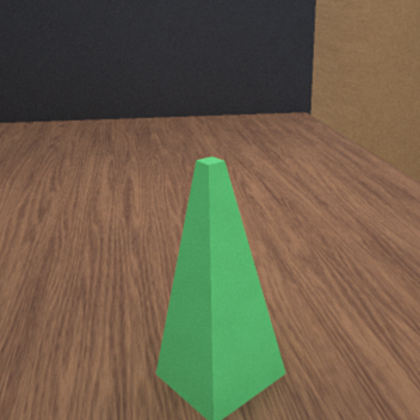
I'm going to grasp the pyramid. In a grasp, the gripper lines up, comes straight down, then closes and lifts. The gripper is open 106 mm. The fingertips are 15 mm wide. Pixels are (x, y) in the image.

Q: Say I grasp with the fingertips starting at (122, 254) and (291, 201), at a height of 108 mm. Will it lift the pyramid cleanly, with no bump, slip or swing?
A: Yes.
